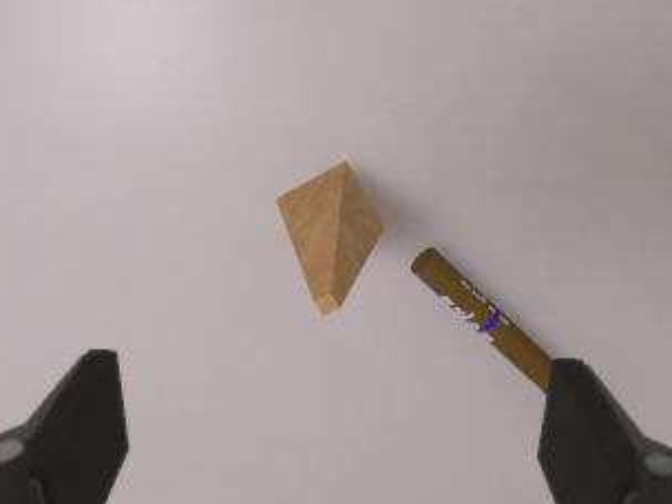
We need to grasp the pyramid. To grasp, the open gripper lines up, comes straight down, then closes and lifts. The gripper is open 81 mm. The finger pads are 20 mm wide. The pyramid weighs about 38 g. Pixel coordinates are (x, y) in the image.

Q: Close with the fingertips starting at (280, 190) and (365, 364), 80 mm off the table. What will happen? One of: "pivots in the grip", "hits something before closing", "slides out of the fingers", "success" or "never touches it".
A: success
